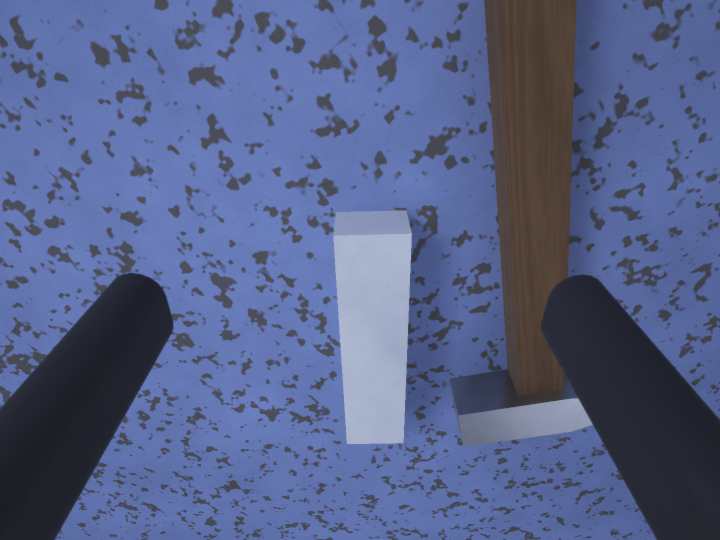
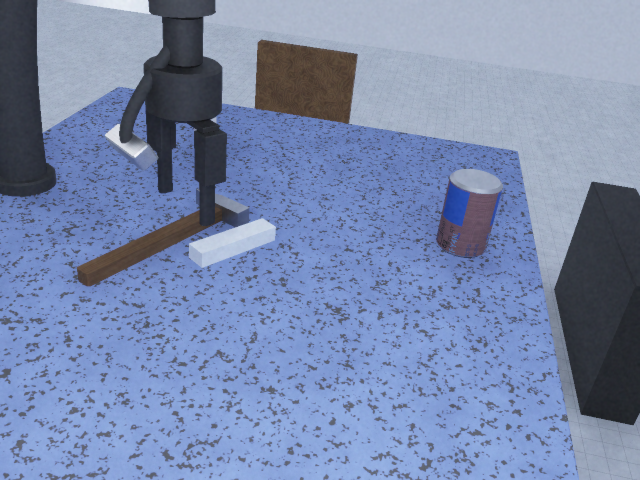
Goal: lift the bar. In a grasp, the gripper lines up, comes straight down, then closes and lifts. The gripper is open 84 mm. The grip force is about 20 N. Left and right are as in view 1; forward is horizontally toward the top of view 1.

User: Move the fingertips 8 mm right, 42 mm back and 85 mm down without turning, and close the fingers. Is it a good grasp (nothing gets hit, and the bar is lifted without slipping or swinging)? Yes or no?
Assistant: Yes

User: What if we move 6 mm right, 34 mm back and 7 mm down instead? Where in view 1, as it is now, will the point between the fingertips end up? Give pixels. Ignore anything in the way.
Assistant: [380, 390]

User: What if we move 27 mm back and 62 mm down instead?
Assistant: [358, 268]

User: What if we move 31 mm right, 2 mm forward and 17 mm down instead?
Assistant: [478, 260]

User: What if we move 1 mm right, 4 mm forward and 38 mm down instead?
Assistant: [360, 220]
